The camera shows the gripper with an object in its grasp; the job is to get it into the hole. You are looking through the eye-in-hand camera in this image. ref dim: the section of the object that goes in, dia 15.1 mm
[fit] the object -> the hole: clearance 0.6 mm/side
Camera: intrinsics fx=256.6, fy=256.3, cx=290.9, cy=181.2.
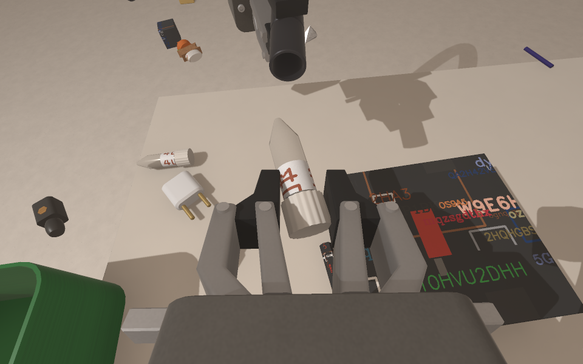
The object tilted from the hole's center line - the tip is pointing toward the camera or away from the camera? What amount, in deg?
Toward, 1°
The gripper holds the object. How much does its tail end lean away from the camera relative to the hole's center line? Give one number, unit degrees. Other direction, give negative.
1
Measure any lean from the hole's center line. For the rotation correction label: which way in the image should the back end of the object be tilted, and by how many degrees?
Left, 14°
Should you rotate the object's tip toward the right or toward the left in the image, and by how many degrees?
Toward the right, 14°
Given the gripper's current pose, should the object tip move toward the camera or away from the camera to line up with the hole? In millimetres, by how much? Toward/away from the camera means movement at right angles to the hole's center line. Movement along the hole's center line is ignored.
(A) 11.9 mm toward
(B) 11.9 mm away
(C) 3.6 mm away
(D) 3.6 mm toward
A
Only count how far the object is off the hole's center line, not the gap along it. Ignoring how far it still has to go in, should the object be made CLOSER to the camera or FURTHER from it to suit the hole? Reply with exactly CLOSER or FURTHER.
CLOSER
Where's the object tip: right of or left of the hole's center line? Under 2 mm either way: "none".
Left
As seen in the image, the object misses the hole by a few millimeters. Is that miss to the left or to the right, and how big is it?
To the left, 5.2 mm
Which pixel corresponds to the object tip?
x=277, y=120
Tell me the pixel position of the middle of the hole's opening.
x=287, y=67
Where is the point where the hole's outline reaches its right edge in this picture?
x=303, y=67
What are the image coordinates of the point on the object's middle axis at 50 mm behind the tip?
x=304, y=209
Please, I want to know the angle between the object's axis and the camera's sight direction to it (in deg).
52°
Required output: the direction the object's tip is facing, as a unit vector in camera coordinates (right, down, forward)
[-0.26, -0.87, 0.42]
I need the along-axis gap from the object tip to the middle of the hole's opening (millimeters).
25.2 mm
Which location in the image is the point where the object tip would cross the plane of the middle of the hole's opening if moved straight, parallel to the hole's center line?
x=278, y=85
